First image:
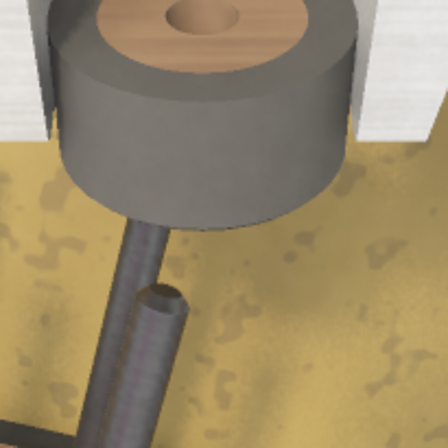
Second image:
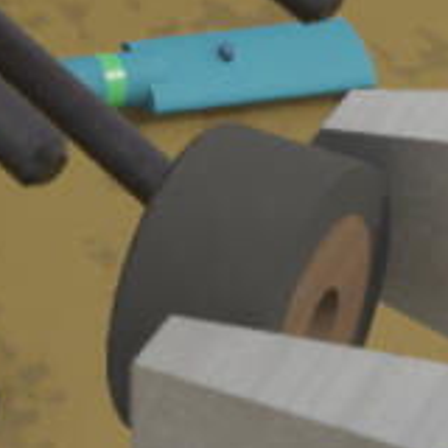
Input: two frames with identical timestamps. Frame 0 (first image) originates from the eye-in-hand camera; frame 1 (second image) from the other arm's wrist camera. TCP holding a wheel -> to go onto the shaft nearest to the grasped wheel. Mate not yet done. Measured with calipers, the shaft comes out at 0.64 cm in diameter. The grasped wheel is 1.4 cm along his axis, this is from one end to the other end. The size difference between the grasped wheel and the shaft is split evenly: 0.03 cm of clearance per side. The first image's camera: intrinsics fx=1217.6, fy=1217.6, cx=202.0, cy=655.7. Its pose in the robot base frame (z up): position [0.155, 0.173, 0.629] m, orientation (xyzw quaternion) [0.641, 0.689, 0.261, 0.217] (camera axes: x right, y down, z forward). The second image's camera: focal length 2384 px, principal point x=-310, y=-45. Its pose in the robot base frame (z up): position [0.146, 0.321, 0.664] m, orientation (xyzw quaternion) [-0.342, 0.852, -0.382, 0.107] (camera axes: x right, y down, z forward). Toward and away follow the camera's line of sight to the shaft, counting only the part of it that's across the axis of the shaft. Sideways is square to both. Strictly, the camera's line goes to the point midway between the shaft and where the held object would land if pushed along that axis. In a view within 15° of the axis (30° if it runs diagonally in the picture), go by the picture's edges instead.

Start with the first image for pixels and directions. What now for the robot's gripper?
Swing the wheel's rear end 14° right and 17° away from the camera, pivoting on its leading end. Move the wheel 1 mm away from the camera. Then push it straight on.
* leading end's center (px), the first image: x=202, y=148
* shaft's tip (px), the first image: x=165, y=290
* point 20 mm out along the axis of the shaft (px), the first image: x=214, y=107
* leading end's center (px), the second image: x=180, y=274
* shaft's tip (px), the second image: x=53, y=169
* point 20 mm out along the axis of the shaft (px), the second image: x=207, y=310
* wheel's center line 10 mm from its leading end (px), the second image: x=283, y=310
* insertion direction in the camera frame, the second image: [-0.61, -0.58, 0.54]
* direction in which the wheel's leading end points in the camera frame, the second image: [-0.80, -0.25, 0.55]
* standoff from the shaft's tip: 16 mm
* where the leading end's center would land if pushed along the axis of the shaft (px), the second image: x=56, y=162
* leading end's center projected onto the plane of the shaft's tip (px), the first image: x=163, y=293
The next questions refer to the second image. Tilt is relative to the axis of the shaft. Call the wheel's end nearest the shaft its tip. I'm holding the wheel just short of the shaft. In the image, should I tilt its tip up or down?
Up
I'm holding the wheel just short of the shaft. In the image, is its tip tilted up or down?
Down
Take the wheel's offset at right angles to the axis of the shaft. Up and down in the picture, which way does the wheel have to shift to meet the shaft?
Down
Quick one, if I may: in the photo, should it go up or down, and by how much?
Down, 1 mm
